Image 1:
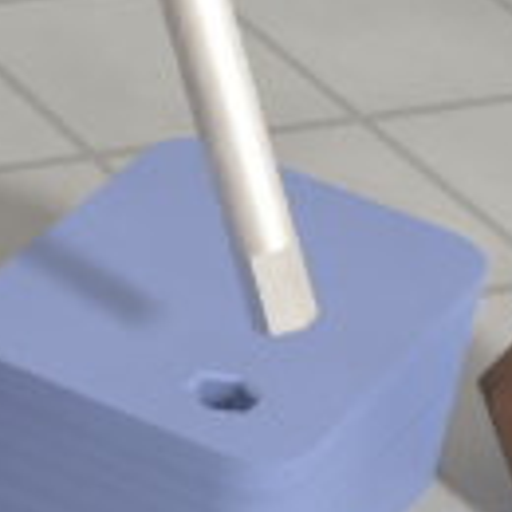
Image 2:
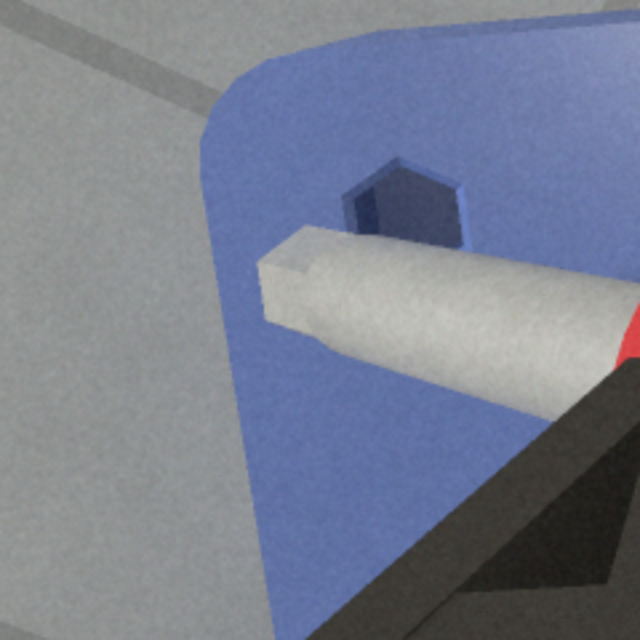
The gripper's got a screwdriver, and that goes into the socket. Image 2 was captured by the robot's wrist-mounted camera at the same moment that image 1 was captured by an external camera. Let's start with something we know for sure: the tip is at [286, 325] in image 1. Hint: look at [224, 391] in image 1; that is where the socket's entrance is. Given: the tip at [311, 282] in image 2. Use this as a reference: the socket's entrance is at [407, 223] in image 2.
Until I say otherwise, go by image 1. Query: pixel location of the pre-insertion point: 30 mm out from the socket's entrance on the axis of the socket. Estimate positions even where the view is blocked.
[275, 162]
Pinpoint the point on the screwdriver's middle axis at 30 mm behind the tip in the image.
[216, 76]
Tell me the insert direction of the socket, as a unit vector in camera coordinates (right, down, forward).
[-0.10, 0.88, 0.46]
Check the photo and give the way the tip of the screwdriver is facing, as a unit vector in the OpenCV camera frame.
[0.30, 0.93, 0.20]
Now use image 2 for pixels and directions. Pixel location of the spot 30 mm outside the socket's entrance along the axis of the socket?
[326, 295]
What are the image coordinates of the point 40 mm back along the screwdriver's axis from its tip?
[576, 348]
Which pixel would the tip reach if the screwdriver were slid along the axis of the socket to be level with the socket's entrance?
[339, 259]
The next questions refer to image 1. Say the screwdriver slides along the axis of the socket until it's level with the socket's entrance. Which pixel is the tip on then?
[269, 400]
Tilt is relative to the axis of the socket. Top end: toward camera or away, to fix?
toward
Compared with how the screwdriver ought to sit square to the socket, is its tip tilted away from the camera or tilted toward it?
Toward it
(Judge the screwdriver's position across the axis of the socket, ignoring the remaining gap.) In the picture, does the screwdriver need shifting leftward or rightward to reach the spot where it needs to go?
It needs shifting leftward.
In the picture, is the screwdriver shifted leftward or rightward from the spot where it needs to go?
It's shifted rightward.
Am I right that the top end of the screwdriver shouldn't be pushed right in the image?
No
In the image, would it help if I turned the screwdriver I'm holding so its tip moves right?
No
